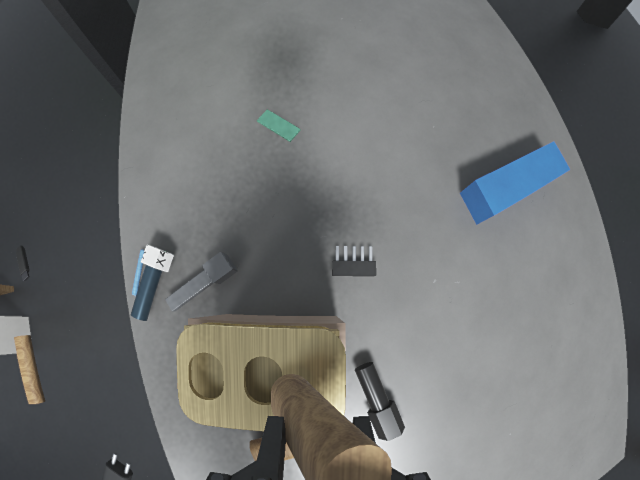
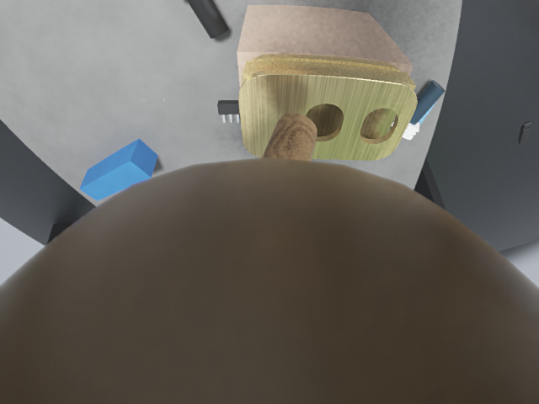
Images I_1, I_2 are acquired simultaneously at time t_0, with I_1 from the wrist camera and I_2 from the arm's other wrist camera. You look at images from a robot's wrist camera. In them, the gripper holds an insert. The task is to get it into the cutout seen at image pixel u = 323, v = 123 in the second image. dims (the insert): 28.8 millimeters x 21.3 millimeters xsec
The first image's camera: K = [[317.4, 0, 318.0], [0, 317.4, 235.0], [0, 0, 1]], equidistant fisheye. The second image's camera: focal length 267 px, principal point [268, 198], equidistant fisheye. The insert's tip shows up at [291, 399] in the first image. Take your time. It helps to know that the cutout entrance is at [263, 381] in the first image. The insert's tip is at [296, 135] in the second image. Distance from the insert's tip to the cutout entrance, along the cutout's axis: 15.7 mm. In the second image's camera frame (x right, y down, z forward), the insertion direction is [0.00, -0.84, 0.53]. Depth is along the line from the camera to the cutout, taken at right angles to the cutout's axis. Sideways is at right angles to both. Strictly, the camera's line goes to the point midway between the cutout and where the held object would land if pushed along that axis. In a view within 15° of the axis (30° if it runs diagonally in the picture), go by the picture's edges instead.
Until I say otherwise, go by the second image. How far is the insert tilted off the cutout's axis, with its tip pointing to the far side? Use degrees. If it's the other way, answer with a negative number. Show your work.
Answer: Tip at [296, 135]
10 mm back along its center line: [291, 148]
If it were straight, that would be at [297, 149]
The difference has a component of 1.1 px to the near side
At about 1.37 px/mm, that's 1.1 / 1.37 = 0.8 mm
Its rear end leans asin(0.8 / 10) = 5° that way, so its tip points to the far side
Answer: 5
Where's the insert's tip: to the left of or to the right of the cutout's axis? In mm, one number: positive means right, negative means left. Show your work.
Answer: Tip at [296, 135], cutout at [323, 123]
Gap along the axis ≈ 15.7 mm
Pushed straight in, it lands at [294, 115]
Its miss has a component of 27.7 px left
Scale that way ≈ 1.74 px/mm
Offset = 27.7 / 1.74 = 15.9 mm
Answer: -15.9
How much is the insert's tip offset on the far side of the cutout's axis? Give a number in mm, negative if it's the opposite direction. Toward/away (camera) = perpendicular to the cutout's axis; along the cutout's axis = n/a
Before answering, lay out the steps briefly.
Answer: The second image: tip at [296, 135], cutout at [323, 123]
The first image: tip at [291, 399], cutout at [263, 381]
Let g be the gap along the axis, d the offset away from the second image's camera, and s the offset to the right in the second image
s ≈ -15.9 mm
In the second image it looks 3.0 mm out along the axis: 0.68 g + 0.73 d + 0.05 s = 3.0
In the first image it looks -0.3 mm out along the axis: 0.3 g - 0.65 d + 0.7 s = -0.3
Solving: g = 15.7 mm, d = -9.4 mm
Answer: -9.4
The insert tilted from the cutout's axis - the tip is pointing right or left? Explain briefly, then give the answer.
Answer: Tip at [296, 135]
10 mm back along its center line: [291, 148]
If it were straight, that would be at [297, 149]
The difference has a component of 5.5 px left
At about 2.0 px/mm, that's 5.5 / 2.0 = 2.8 mm
Its rear end leans asin(2.8 / 10) = 16° that way, so its tip points right
Answer: Right
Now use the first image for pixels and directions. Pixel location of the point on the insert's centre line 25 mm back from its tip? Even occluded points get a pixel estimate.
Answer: [302, 415]
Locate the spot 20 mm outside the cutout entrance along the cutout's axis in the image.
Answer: [256, 390]
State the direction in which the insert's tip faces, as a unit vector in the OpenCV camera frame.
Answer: [-0.29, 0.18, 0.94]
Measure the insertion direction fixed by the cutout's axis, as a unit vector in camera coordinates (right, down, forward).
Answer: [0.00, 0.21, 0.98]
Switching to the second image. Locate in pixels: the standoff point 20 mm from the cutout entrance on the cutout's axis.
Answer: [328, 148]
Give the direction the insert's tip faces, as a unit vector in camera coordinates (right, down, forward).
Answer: [0.29, -0.80, 0.52]
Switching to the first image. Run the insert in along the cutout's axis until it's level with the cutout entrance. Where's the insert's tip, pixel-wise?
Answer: [293, 391]
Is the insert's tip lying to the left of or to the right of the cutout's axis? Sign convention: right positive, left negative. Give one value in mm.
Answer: 18.3
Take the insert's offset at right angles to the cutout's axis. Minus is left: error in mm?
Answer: 18.3 mm
